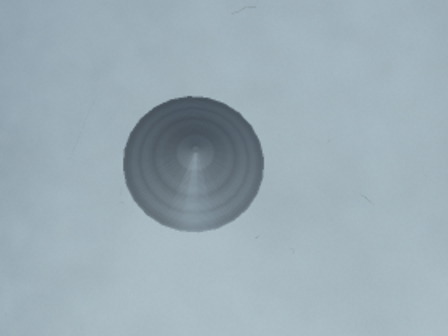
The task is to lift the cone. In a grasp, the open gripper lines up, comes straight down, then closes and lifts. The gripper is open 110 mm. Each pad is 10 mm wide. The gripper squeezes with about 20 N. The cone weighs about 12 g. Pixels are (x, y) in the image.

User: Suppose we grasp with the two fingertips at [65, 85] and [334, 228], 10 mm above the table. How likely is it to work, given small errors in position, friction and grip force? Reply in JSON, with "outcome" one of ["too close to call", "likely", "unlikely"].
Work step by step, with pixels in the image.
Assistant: Way in: clear.
The fingers overlap it by 8 mm from their tips.
They meet a corner or a slope.
That's too steep for friction to hold.
Answer: {"outcome": "unlikely"}
